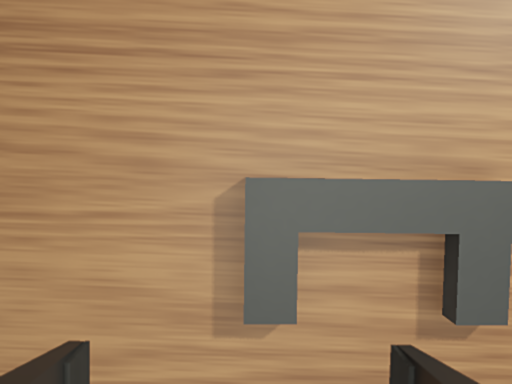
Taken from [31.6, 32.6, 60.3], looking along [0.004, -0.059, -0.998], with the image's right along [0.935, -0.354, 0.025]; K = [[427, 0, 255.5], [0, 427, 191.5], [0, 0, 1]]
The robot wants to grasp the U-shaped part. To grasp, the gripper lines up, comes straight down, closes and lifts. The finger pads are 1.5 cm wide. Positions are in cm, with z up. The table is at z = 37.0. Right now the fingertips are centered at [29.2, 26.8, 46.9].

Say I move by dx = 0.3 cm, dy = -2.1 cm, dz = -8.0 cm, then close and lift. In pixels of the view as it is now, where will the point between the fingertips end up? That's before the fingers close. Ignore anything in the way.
[263, 328]

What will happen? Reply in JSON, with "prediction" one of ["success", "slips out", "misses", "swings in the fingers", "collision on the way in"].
{"prediction": "misses"}

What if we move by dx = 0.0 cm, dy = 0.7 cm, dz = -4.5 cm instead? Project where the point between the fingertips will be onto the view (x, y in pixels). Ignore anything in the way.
[236, 300]

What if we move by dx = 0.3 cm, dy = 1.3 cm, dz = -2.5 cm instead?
[237, 300]

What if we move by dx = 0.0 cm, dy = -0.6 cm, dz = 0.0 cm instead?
[247, 380]

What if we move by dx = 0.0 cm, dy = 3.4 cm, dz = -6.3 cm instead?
[216, 236]
